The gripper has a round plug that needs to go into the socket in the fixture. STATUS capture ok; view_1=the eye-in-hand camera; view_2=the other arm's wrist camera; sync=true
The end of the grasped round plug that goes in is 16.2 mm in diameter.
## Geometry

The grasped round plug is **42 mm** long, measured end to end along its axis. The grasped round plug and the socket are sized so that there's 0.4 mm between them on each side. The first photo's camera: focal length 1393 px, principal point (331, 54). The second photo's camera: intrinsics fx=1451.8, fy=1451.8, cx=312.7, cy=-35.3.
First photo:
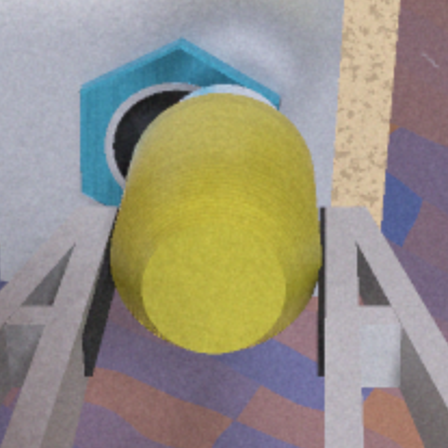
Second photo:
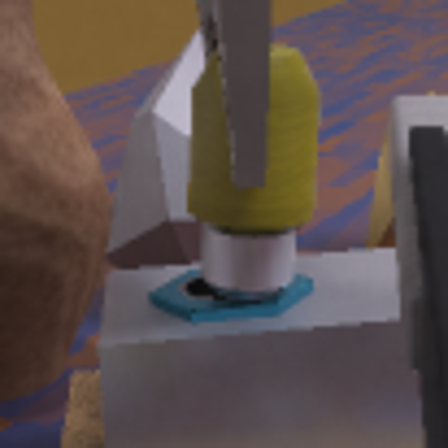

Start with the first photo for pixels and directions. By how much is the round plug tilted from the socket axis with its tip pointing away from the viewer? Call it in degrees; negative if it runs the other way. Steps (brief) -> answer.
If it were straight, the round plug would be seen about 27° from end-on
It's seen about 21° from end-on
Its back end leans 27 - 21 = 6° toward the viewer, so its tip points away from the viewer
Answer: +6
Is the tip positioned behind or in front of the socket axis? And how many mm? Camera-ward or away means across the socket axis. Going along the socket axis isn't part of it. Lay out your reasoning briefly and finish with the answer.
The first photo: tip at (225, 138), socket at (178, 149)
The second photo: tip at (246, 289), socket at (231, 284)
Let g be the gap along the axis, d the offset away from the first photo's camera, and s the offset to the right in the first photo
s ≈ 5.7 mm
In the first photo it looks -2.7 mm out along the axis: 0.47 g + 0.88 d - 0.03 s = -2.7
In the second photo it looks -0.9 mm out along the axis: 0.96 g + 0.03 d - 0.28 s = -0.9
Solving: g = 0.8 mm, d = -3.3 mm
Answer: in front, 3.3 mm
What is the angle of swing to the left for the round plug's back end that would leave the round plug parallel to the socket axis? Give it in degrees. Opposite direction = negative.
+1
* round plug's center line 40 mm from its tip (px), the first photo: (214, 279)
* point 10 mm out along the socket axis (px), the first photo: (170, 186)
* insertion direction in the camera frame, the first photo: [0.00, -0.40, 0.92]
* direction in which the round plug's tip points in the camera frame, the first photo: [-0.04, -0.30, 0.95]
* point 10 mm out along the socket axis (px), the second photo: (228, 229)
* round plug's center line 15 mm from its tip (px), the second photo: (250, 205)
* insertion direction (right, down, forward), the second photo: [0.06, 1.00, 0.07]
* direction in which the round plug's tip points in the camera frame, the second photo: [-0.05, 0.99, 0.10]
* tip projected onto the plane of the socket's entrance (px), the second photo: (247, 293)
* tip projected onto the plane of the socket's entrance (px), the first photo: (226, 135)
